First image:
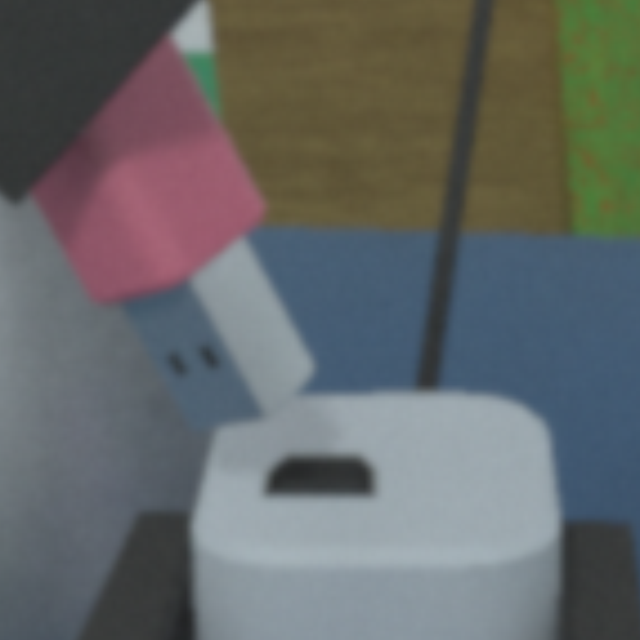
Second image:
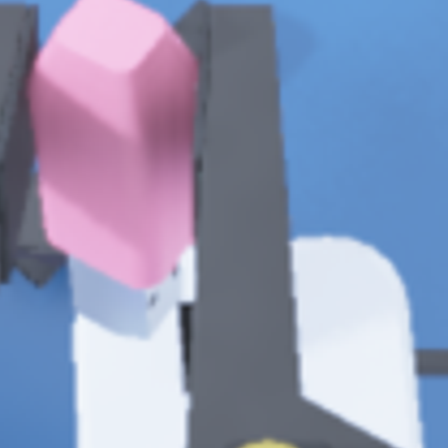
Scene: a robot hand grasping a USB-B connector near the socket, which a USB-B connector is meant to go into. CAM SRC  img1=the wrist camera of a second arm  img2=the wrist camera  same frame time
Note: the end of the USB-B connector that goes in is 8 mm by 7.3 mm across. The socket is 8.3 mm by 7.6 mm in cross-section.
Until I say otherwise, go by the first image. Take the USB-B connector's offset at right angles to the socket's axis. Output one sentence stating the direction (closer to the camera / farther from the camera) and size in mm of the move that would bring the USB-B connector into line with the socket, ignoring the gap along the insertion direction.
Move it 7.3 mm farther from the camera.
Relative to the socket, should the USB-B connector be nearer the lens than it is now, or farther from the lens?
Farther
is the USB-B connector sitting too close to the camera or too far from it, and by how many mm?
too close to the camera, 7.3 mm
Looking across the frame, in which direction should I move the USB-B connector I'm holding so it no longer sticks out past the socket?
To the right.
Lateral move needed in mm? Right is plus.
4.4 mm
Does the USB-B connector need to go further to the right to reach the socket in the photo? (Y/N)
Y
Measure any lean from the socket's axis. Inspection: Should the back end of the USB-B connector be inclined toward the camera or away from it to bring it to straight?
The back end should be inclined 3.8° toward the camera.
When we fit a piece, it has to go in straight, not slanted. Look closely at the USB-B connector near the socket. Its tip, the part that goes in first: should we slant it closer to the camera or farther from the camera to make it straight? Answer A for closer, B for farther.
B
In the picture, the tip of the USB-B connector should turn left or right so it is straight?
left
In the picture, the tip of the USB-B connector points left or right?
right
